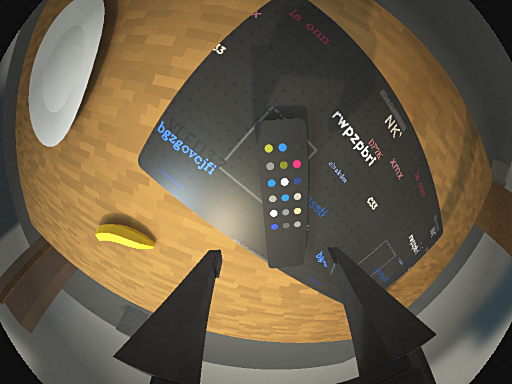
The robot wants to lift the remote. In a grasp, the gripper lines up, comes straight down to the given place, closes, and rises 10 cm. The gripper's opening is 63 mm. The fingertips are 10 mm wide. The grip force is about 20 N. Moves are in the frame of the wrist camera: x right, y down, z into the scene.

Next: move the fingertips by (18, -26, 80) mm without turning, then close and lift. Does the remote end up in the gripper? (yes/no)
yes

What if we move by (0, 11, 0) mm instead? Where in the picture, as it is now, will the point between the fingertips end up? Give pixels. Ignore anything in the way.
(274, 272)

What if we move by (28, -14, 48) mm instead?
(301, 219)

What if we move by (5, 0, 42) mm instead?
(275, 237)

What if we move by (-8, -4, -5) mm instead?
(262, 252)

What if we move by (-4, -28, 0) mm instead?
(268, 209)

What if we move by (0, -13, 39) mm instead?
(270, 222)

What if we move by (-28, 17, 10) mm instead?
(230, 273)

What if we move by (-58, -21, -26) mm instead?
(156, 225)
